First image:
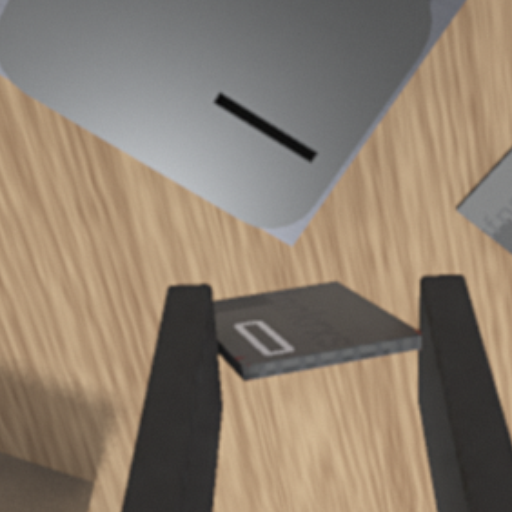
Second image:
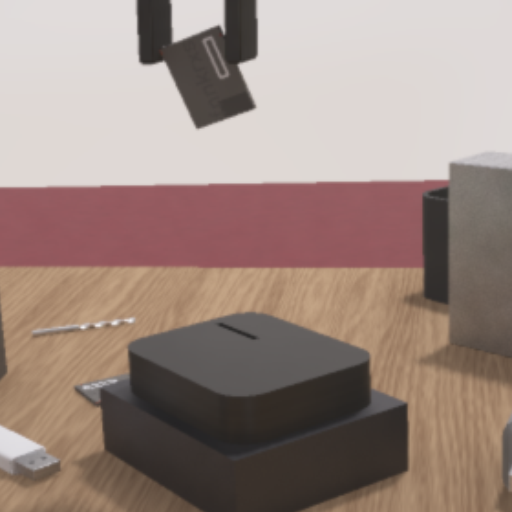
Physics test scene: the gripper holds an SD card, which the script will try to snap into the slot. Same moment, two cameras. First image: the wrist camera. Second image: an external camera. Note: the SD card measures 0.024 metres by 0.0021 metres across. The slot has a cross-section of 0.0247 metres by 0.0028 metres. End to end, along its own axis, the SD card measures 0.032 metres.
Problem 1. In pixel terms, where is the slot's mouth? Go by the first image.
(266, 128)
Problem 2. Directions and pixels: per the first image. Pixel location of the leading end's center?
(262, 299)
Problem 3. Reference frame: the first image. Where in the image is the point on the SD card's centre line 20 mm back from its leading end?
(305, 332)
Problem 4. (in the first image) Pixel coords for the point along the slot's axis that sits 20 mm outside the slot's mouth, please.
(265, 160)
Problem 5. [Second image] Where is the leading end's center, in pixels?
(226, 118)
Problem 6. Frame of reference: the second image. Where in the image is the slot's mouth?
(236, 331)
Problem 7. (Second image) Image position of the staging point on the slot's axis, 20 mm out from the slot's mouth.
(234, 279)
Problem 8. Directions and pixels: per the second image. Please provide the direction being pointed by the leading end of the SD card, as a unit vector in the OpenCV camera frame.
[0.43, 0.85, 0.31]
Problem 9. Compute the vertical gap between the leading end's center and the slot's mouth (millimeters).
79.7
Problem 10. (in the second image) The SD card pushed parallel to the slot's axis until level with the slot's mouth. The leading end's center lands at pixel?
(237, 331)
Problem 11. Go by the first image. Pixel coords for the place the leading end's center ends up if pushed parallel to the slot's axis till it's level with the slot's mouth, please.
(265, 127)
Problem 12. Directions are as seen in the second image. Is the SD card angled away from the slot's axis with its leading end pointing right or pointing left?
Right
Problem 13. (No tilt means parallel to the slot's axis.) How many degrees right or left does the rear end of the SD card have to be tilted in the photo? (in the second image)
21° right.
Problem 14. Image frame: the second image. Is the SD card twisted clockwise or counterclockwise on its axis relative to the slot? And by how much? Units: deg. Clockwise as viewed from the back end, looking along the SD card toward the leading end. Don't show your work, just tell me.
35° counterclockwise
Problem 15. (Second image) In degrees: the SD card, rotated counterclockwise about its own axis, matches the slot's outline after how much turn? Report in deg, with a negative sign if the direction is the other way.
-35
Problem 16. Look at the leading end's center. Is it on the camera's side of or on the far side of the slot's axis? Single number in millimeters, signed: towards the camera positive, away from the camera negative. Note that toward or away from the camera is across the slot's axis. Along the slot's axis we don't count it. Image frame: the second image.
0.1
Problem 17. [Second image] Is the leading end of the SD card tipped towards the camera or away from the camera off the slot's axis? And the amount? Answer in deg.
6° away
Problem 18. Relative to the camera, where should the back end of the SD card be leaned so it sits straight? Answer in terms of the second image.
Away from the camera
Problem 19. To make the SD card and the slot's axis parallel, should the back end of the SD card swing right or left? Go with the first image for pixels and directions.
Left
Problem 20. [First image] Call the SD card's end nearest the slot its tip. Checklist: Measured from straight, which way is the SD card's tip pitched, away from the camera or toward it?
The tip is pitched 14° away from the camera.
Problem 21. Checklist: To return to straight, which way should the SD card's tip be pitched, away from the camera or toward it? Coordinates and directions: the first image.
The tip should be pitched 14° toward the camera.
